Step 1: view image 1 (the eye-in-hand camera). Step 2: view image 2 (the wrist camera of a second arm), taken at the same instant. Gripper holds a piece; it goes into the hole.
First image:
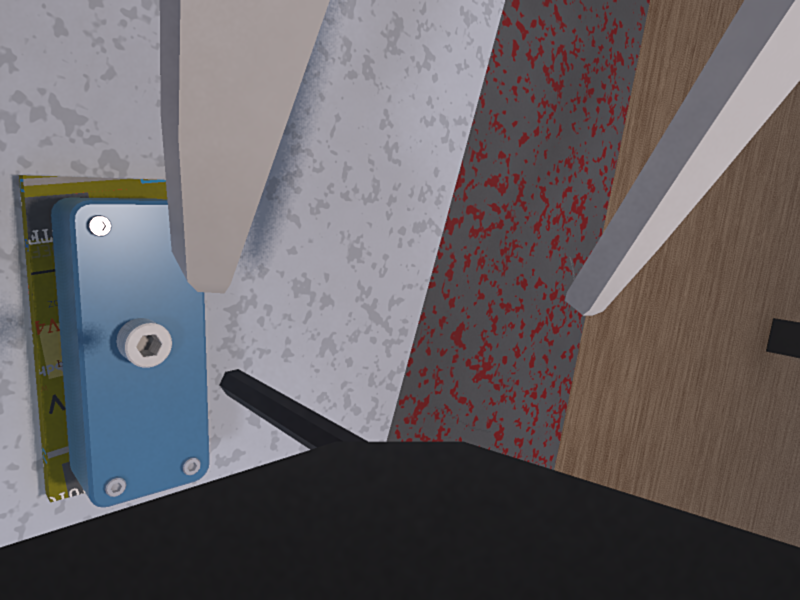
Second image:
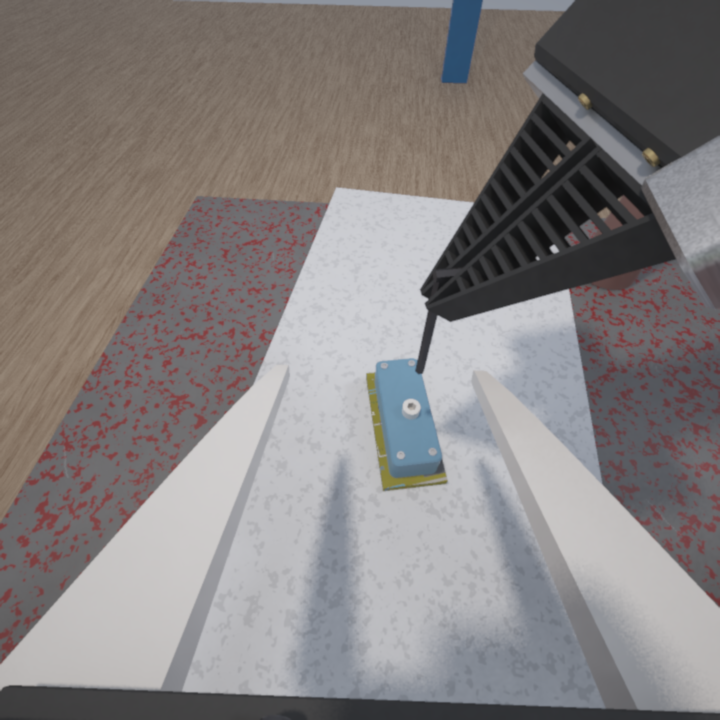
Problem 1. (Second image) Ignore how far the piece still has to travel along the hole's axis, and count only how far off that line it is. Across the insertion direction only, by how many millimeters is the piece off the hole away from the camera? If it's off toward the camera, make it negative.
-2.7 mm
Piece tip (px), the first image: [231, 381]
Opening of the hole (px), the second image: [411, 406]
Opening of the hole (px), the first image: [149, 345]
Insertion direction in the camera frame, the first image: [-0.64, -0.16, 0.75]

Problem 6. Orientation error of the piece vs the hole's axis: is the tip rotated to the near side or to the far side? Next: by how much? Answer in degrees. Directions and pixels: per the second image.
0°
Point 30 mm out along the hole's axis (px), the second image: [418, 378]
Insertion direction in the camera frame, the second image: [0.00, 0.58, 0.81]
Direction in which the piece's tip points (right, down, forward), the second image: [0.00, 0.58, 0.81]
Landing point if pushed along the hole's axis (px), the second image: [410, 410]
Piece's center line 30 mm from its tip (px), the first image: [324, 437]
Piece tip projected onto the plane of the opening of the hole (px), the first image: [154, 334]

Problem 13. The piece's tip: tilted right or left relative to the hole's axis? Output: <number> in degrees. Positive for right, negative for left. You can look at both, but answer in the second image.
0
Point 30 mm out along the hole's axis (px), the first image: [200, 379]
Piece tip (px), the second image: [419, 370]
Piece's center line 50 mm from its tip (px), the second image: [435, 300]
